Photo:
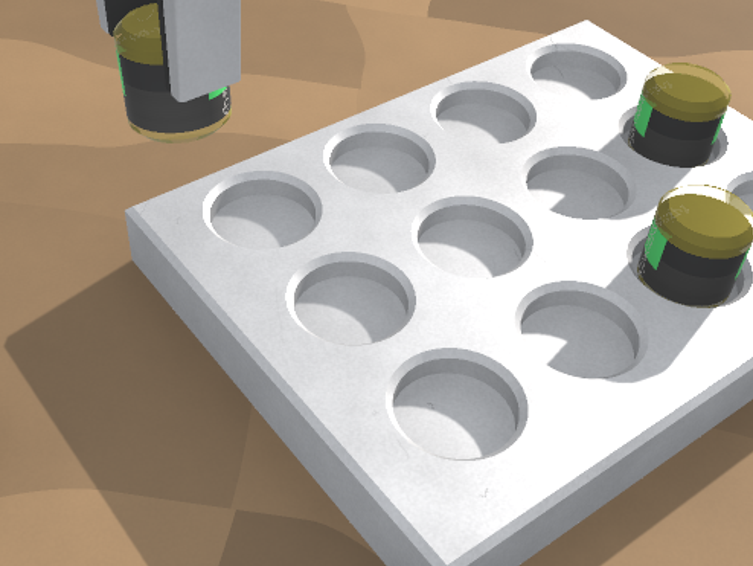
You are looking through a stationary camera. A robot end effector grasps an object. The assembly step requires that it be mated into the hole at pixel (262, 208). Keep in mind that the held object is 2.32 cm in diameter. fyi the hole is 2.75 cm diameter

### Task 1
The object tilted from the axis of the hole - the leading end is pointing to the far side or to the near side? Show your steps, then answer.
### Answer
If it were straight, the object would be seen about 54° from end-on
It's seen about 62° from end-on
Its top leans 62 - 54 = 8° to the far side, so its leading end points to the near side
=> near side

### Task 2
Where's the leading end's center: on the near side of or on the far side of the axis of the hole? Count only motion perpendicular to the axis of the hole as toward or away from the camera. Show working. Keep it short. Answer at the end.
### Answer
Leading end at [180, 121], hole at [262, 208]
Gap along the axis ≈ 34.8 mm
Pushed straight in, it lands at [191, 235]
Its miss has a component of 23.8 px to the near side
Scale that way ≈ 2.63 px/mm
Offset = 23.8 / 2.63 = 9.0 mm
=> near side

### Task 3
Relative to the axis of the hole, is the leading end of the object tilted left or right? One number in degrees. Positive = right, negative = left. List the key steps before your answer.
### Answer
Leading end at [180, 121]
10 mm back along its center line: [175, 81]
If it were straight, that would be at [177, 84]
The difference has a component of 1.9 px left
At about 4.61 px/mm, that's 1.9 / 4.61 = 0.4 mm
Its top leans asin(0.4 / 10) = 2° that way, so its leading end points right
=> 2

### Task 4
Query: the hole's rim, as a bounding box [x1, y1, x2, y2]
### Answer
[209, 174, 315, 244]

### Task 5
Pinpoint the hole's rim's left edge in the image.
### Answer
[209, 211]

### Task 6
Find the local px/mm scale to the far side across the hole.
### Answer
2.6

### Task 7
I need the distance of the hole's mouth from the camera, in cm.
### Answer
26.4 cm
